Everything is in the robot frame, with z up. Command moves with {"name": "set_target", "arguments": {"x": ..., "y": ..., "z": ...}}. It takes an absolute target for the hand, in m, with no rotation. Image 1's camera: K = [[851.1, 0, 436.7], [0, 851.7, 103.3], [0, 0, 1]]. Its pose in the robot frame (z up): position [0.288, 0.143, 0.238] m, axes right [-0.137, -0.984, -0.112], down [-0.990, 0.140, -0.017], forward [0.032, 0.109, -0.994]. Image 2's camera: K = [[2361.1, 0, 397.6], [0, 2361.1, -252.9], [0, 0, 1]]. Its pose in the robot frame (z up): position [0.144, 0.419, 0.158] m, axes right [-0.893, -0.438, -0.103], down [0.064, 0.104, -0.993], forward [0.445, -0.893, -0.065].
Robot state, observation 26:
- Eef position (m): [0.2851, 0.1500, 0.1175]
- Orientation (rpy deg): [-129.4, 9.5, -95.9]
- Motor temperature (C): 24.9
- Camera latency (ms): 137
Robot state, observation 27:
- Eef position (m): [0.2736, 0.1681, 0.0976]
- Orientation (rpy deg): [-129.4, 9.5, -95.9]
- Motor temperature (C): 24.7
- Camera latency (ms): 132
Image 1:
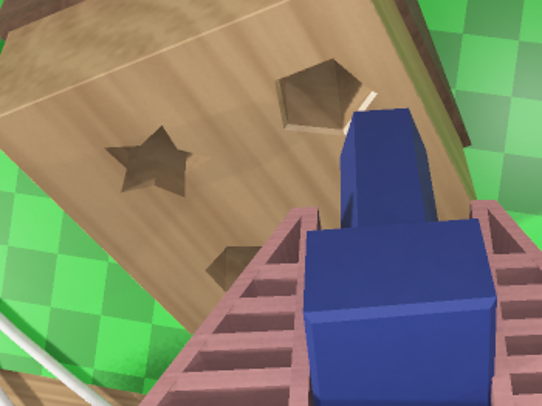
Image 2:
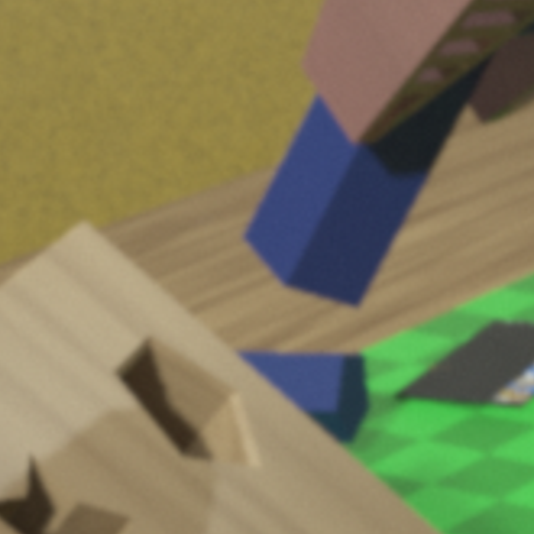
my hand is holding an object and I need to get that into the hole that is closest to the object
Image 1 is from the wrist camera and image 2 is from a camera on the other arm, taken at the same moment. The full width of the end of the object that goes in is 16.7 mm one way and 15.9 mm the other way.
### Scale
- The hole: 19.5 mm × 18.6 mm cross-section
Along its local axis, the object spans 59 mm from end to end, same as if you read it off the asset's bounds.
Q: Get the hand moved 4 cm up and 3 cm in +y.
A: {"name": "set_target", "arguments": {"x": 0.2736, "y": 0.1981, "z": 0.1376}}
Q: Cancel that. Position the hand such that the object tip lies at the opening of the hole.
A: {"name": "set_target", "arguments": {"x": 0.2838, "y": 0.1817, "z": 0.0847}}
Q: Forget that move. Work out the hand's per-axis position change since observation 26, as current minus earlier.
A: [-0.0115, 0.0181, -0.0199]
